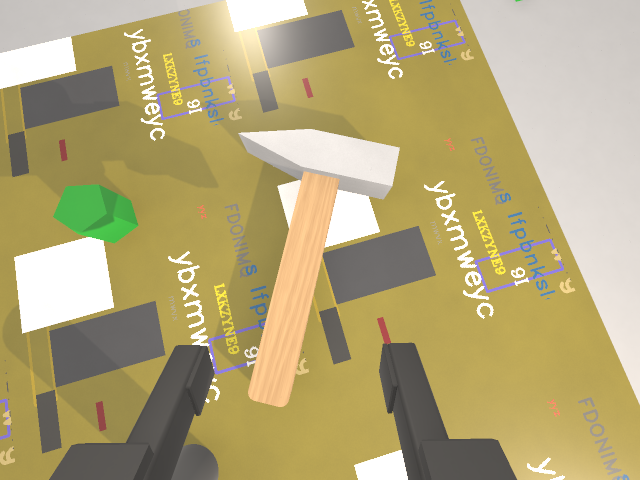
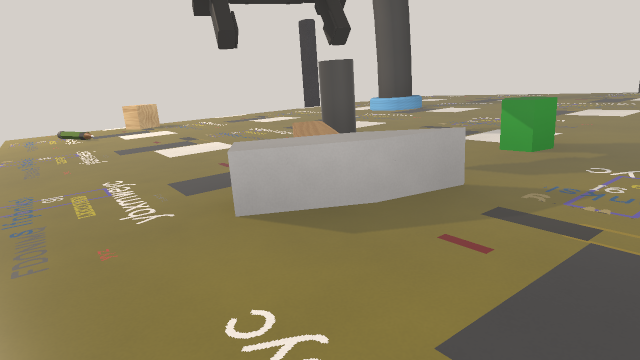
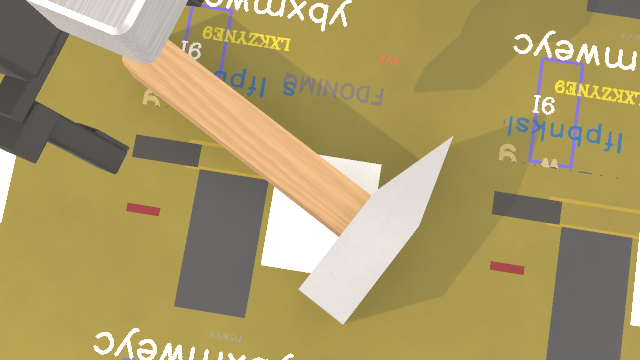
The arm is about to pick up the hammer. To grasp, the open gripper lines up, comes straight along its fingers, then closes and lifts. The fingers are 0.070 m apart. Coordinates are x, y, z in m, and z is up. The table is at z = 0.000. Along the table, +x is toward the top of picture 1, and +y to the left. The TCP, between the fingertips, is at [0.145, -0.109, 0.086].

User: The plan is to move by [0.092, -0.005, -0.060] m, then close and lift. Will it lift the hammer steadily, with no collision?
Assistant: No

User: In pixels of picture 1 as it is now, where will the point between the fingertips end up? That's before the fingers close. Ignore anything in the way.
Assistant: [312, 194]

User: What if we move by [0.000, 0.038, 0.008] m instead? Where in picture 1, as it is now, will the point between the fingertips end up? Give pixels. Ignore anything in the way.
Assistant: [196, 362]

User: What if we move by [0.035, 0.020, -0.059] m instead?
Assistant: [272, 279]

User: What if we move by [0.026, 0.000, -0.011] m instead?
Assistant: [298, 293]

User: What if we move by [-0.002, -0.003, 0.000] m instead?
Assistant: [303, 363]

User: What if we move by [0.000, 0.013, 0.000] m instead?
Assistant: [263, 358]

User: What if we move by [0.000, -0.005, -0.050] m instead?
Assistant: [310, 340]

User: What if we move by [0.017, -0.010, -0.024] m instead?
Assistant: [319, 312]
